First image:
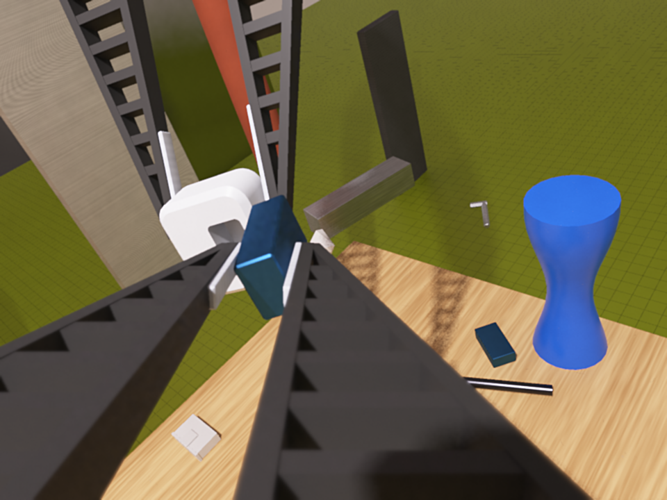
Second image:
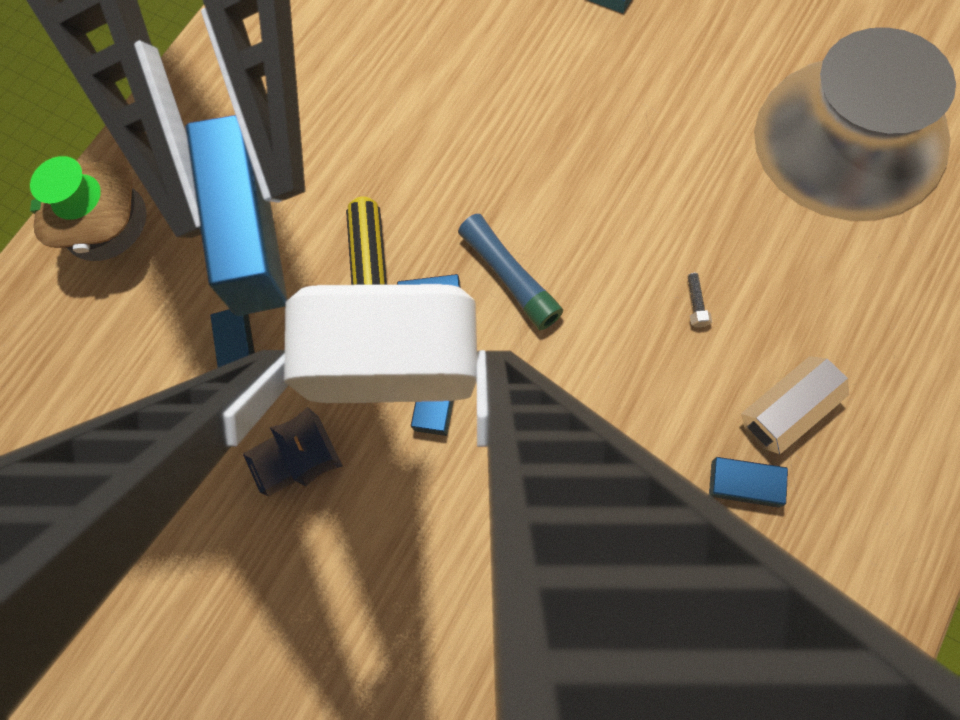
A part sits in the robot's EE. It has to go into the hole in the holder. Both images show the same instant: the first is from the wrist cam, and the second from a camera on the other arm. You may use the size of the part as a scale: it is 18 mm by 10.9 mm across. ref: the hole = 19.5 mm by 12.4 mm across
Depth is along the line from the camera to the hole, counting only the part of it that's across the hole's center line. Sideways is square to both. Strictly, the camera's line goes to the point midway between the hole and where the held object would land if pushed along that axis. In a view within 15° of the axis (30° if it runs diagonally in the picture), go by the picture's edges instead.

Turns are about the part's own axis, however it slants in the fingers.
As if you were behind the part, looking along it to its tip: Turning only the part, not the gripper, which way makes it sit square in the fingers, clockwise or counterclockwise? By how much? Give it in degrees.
22 degrees clockwise
